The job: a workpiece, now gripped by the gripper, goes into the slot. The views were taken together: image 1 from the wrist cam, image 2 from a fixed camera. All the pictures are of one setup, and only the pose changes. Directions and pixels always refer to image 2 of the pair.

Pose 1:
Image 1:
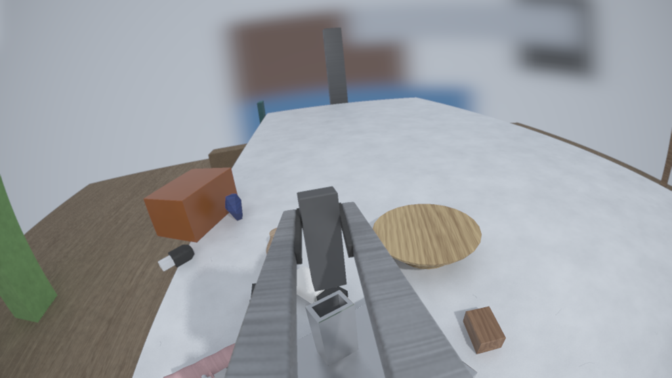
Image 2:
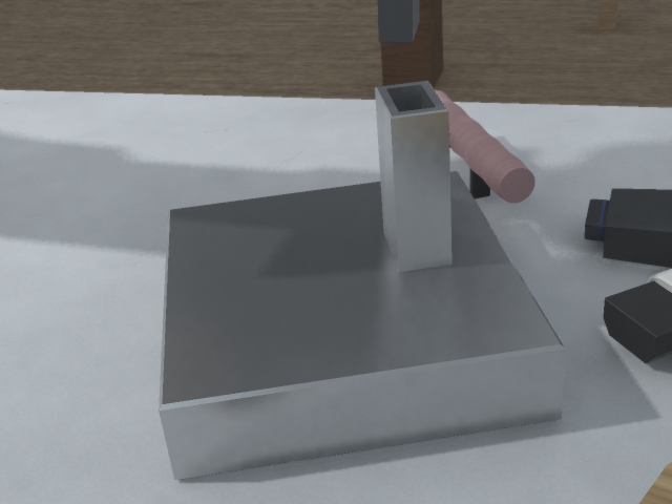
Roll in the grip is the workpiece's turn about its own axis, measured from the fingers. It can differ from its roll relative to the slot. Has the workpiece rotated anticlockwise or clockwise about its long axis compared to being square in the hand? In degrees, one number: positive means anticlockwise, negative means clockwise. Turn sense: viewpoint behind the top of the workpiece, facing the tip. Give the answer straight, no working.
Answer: 8.4
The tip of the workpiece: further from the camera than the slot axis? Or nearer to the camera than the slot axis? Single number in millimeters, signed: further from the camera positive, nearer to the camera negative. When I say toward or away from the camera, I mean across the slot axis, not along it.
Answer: -1.0
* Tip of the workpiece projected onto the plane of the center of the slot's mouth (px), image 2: (402, 99)

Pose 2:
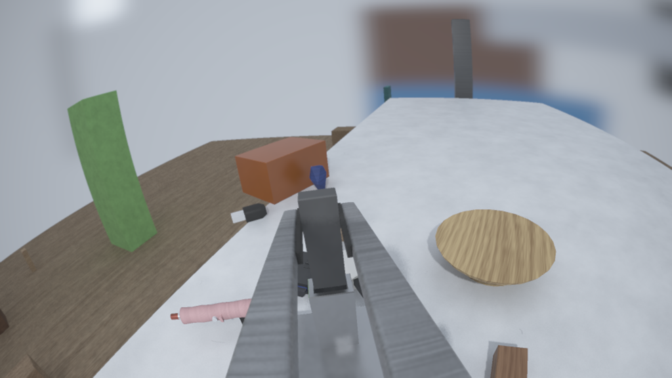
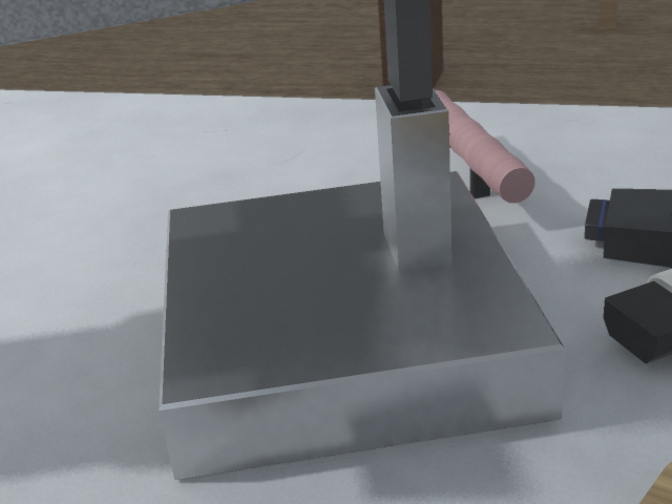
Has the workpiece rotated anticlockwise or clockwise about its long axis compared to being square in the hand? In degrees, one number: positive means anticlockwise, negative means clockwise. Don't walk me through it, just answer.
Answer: 0.0
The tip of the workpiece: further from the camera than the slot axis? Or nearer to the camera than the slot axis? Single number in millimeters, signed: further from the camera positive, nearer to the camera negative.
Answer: 0.0
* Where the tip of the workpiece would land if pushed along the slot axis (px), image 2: (410, 97)
